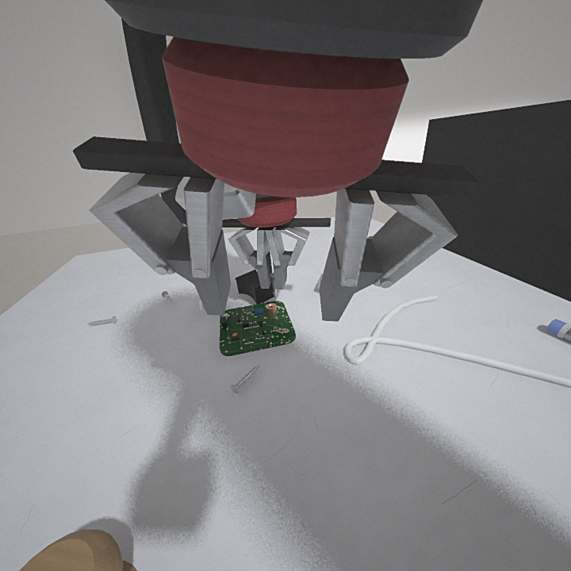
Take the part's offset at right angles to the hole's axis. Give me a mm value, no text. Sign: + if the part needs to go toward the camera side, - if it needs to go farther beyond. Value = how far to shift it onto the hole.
10.4
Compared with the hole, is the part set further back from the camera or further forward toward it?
Further back
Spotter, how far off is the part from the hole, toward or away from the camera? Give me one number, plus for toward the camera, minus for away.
-10.4 mm
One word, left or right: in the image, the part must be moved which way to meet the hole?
left
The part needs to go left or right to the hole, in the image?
Left
